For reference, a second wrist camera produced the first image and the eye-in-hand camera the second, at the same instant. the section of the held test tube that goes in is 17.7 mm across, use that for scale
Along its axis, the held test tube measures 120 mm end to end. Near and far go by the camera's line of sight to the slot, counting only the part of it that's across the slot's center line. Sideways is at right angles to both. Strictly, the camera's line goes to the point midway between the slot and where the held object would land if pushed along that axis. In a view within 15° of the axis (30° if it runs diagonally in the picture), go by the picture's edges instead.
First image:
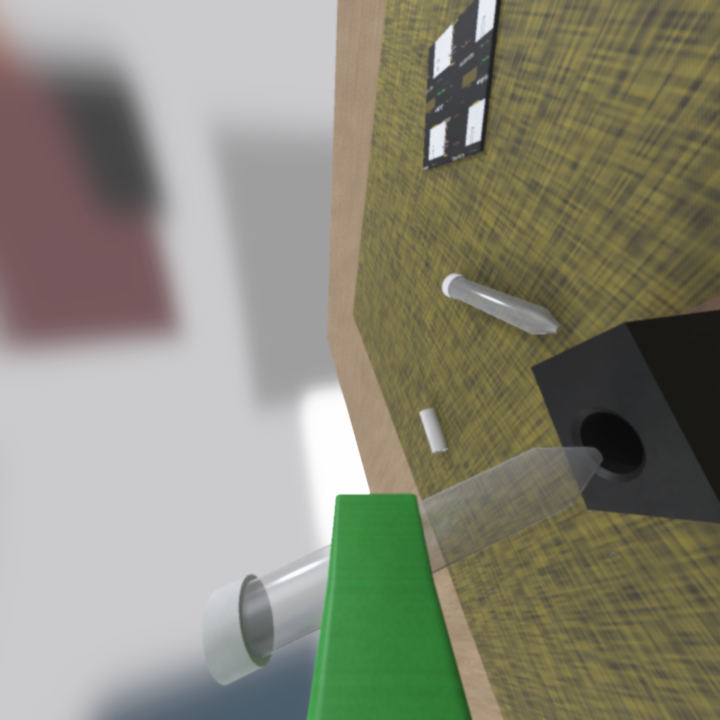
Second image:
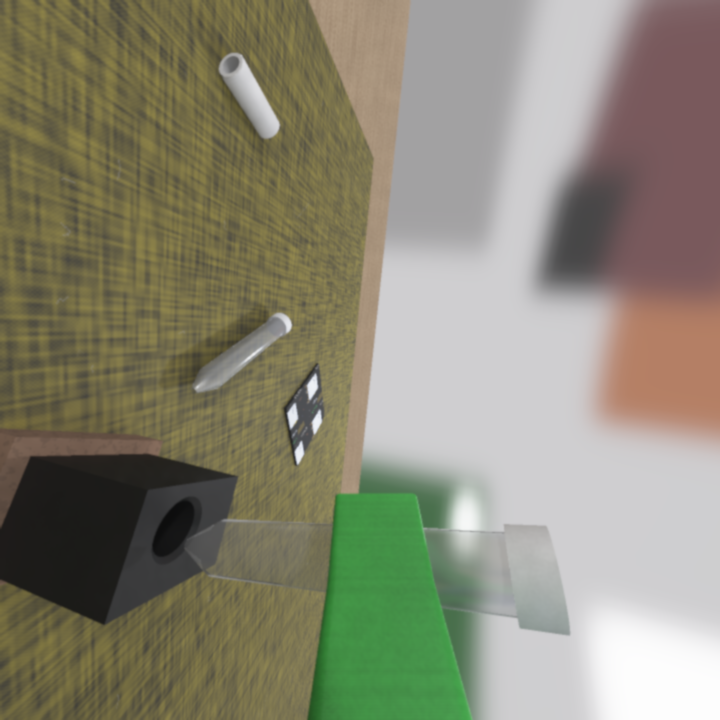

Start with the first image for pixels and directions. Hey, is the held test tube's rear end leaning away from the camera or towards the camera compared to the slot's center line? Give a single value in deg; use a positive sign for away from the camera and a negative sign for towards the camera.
+15.0
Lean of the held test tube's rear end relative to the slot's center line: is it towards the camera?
no
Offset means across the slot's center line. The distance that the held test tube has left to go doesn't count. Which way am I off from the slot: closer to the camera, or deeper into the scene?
Closer to the camera.
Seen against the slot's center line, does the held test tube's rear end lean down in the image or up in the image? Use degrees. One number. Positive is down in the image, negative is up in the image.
+9.8
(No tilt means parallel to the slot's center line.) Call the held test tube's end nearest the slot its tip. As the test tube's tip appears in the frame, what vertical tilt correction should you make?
Tip tilted down
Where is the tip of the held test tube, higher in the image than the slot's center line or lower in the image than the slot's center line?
lower
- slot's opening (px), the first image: [604, 443]
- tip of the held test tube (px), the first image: [596, 454]
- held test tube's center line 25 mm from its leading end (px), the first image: [525, 488]
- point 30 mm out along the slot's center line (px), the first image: [527, 462]
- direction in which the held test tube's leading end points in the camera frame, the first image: [0.92, -0.39, 0.08]
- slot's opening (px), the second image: [179, 529]
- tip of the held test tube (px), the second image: [189, 544]
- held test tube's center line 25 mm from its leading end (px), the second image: [241, 548]
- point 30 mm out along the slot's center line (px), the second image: [246, 550]
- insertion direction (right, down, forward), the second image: [-0.96, -0.13, 0.24]
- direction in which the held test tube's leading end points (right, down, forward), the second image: [-0.92, 0.15, 0.37]
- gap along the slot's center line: 7.8 mm
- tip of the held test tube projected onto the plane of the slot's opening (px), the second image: [172, 538]
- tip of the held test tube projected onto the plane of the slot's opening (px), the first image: [615, 449]
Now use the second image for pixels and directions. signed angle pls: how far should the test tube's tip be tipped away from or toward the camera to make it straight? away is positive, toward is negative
-16.0°
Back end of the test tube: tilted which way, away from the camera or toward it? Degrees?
Toward the camera, 16.0°
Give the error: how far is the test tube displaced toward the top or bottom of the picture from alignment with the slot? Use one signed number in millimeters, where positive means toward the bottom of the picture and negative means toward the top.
+3.5 mm
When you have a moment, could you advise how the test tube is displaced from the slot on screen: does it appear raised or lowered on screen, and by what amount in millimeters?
Lowered, 3.5 mm
